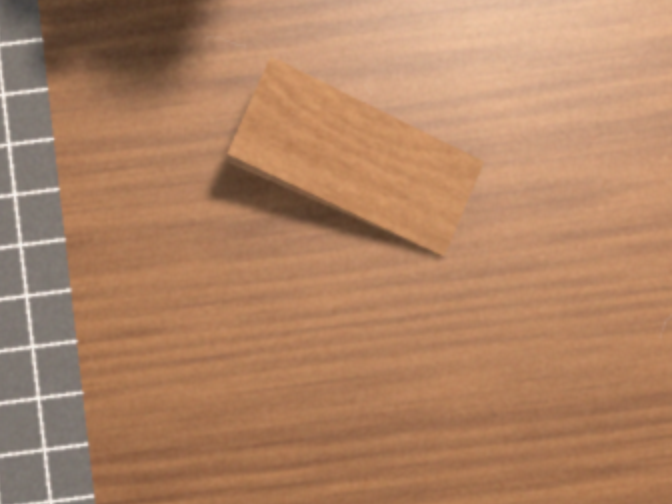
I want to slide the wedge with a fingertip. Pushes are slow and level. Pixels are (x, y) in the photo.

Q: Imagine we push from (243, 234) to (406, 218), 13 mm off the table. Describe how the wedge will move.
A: It slides, and turns counterclockwise by about 10° (seen from above).
